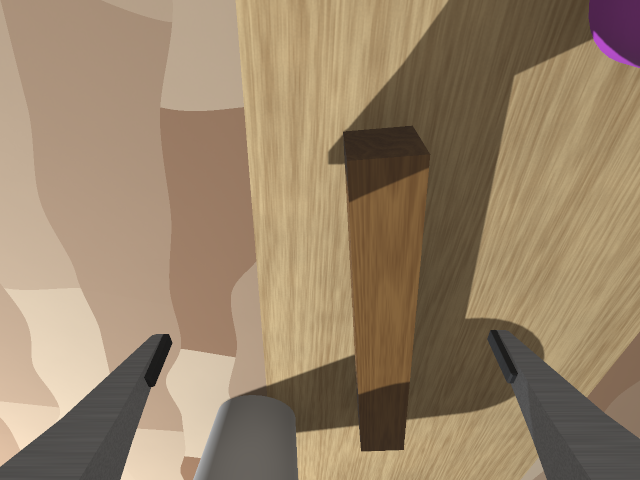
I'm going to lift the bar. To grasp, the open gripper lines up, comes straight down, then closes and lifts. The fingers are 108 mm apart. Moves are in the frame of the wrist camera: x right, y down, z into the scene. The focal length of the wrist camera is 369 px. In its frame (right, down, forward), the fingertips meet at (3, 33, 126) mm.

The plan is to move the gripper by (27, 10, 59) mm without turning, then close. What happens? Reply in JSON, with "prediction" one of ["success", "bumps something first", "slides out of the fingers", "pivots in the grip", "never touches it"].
{"prediction": "success"}
